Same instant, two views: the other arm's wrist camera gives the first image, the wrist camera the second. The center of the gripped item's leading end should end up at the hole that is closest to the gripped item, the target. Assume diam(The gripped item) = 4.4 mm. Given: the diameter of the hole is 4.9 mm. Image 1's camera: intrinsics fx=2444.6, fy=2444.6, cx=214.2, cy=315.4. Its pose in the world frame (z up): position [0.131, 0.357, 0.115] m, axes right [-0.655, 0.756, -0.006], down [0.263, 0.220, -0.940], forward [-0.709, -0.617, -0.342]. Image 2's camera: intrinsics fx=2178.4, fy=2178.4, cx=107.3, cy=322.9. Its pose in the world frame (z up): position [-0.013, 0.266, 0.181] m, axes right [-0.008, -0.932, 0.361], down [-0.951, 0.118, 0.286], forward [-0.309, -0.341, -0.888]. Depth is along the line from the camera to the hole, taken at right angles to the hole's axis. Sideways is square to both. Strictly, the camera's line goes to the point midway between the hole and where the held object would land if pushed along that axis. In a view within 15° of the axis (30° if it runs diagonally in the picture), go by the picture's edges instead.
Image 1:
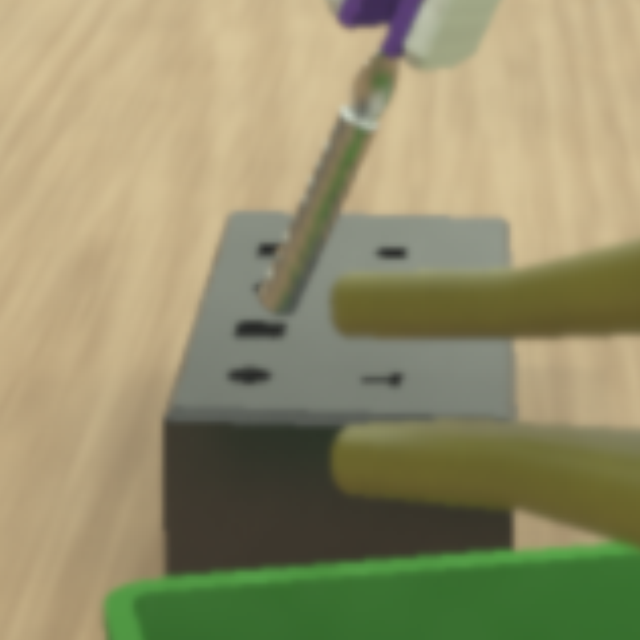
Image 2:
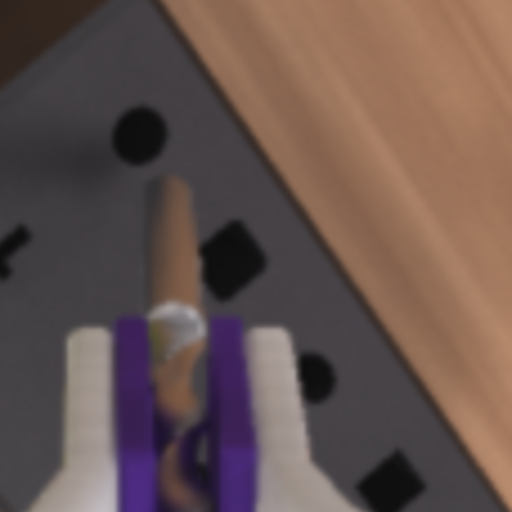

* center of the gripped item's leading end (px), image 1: (275, 307)
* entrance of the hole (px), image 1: (249, 375)
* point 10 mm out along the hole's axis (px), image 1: (249, 286)
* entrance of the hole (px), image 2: (139, 136)
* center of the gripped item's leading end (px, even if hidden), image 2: (165, 198)
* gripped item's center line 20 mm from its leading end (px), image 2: (172, 311)
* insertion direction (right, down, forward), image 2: [-0.36, -0.29, 0.89]
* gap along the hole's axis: 6.8 mm
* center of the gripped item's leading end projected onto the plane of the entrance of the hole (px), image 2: (132, 179)
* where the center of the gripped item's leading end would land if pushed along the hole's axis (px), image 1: (275, 367)
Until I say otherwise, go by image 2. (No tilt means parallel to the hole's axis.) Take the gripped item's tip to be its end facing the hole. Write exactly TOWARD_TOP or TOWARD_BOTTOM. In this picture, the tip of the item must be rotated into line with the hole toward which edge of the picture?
TOWARD_BOTTOM
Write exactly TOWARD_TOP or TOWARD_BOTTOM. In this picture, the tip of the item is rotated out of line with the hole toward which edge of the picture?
TOWARD_TOP
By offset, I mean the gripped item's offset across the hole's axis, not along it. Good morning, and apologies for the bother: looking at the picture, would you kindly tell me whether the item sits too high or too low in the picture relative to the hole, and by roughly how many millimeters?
Too low, by 3.3 mm
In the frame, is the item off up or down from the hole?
down
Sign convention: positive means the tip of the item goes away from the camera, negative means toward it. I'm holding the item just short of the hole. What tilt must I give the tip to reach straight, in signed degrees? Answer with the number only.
-13
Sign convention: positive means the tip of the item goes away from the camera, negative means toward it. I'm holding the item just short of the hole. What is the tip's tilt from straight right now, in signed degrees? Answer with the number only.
13
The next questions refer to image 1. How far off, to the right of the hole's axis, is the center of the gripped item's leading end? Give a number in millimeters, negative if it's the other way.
2.7
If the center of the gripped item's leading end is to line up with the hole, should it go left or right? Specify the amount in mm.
2.7 mm left
